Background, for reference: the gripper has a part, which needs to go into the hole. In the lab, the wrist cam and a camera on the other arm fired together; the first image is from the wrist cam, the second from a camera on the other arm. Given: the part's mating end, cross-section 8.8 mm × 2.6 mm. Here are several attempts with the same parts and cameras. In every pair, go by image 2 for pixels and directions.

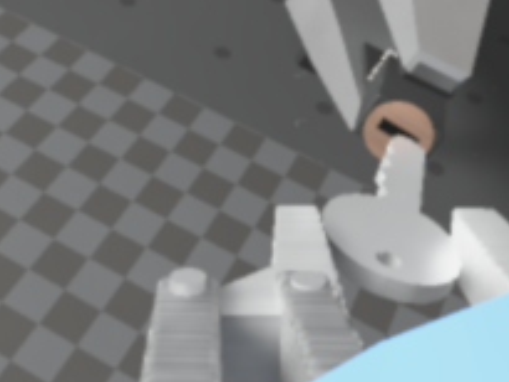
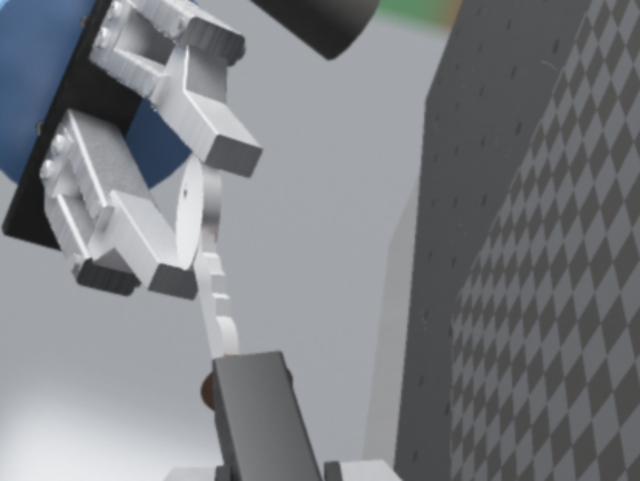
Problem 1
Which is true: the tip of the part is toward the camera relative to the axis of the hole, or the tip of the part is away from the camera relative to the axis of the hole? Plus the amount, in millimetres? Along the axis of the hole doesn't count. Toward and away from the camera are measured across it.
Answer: away, 0.4 mm
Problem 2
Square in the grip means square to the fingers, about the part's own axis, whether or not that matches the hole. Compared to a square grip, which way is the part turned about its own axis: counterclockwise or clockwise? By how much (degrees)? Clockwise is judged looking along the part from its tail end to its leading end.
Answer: clockwise, 14°
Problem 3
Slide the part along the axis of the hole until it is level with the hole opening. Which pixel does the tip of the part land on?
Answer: (237, 391)

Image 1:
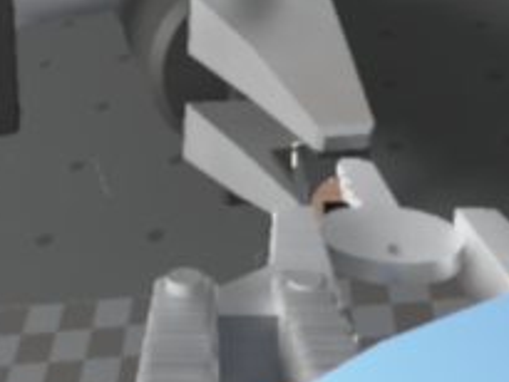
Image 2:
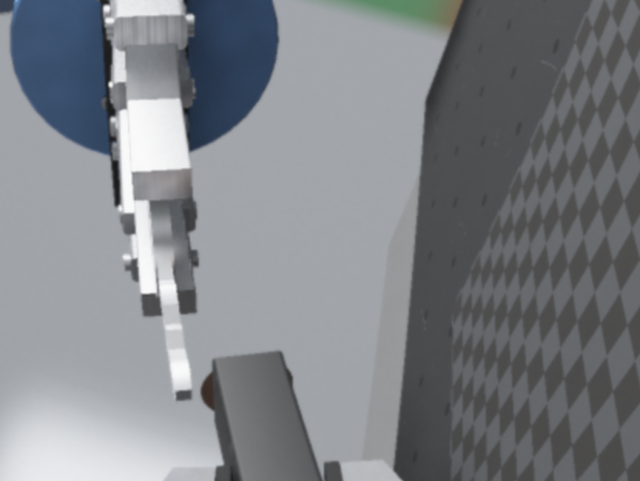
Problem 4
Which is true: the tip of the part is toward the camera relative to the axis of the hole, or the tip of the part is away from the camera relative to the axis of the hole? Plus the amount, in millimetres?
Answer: toward, 0.7 mm
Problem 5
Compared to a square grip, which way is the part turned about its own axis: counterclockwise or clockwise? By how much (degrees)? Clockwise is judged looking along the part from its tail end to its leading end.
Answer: 0°
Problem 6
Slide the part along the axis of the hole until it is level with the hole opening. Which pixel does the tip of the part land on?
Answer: (183, 396)
